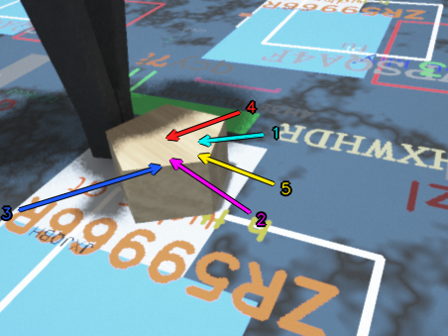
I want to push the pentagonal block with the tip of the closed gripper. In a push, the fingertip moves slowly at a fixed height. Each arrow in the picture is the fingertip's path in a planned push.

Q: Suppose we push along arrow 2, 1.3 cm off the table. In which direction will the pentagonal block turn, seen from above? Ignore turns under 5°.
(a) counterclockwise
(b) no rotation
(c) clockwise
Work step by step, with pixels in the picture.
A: The push goes from (249, 212) to (172, 160).
In the picture, it goes mostly left.
The center of mass is at (170, 161).
The push's line passes through the center of mass.
Pushing left, through the center of mass, slides it with almost no turn.
Answer: b
